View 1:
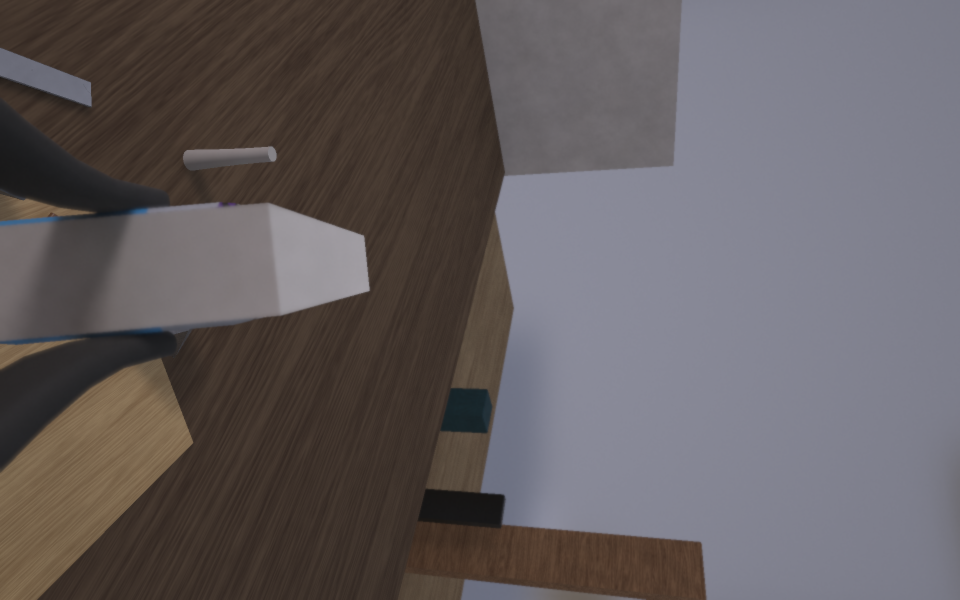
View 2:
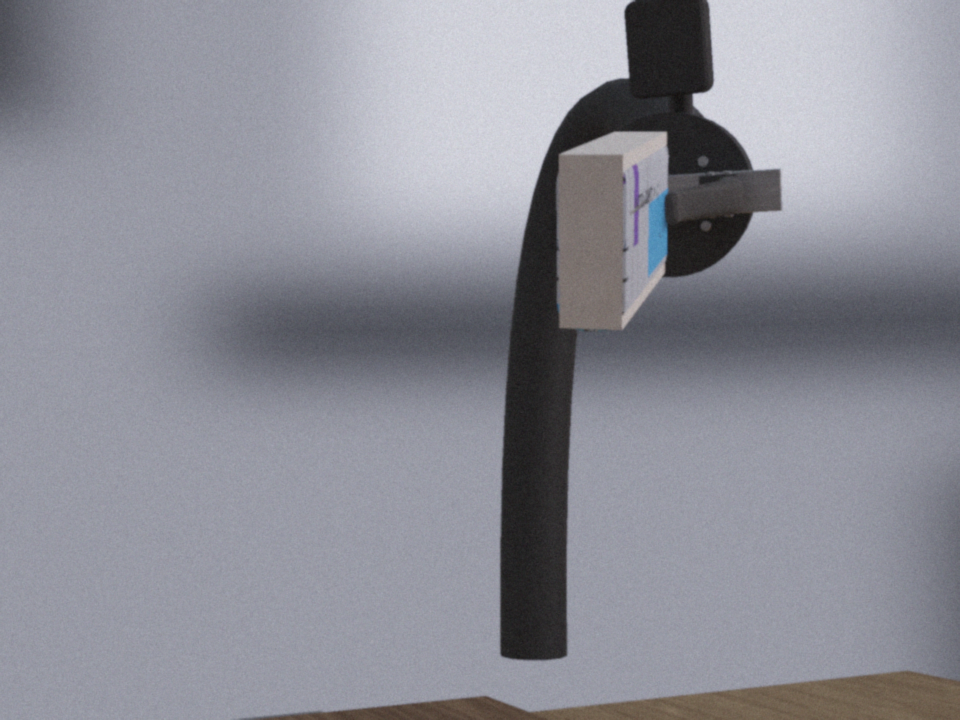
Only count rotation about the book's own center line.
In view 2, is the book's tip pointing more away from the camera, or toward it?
Toward

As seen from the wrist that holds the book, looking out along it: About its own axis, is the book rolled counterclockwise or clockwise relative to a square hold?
Counterclockwise
